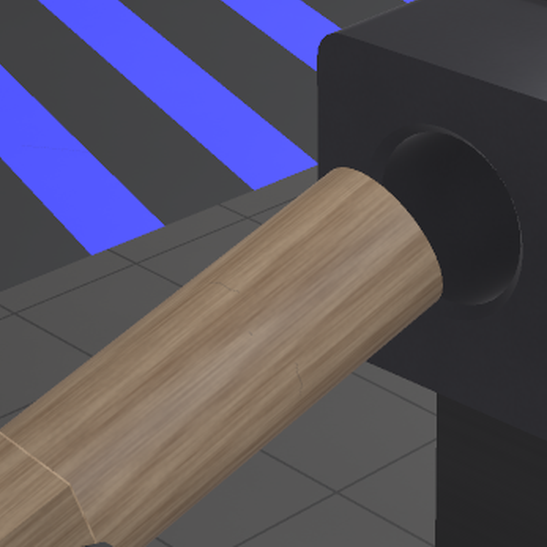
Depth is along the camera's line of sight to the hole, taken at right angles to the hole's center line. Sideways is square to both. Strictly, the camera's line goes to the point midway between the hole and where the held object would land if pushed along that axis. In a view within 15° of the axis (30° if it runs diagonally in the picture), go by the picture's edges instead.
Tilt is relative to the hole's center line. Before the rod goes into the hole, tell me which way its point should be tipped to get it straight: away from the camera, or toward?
Away
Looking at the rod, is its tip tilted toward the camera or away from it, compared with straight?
toward
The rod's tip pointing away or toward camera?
toward
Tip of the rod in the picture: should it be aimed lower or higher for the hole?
lower
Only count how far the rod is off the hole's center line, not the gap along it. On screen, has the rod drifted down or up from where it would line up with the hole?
Up
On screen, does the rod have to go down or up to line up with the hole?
Down
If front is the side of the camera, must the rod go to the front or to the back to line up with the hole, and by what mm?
To the back, 1.7 mm.
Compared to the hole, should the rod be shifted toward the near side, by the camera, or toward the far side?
Toward the far side, 1.7 mm.
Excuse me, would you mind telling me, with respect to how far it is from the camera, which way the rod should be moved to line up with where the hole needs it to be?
Farther from the camera
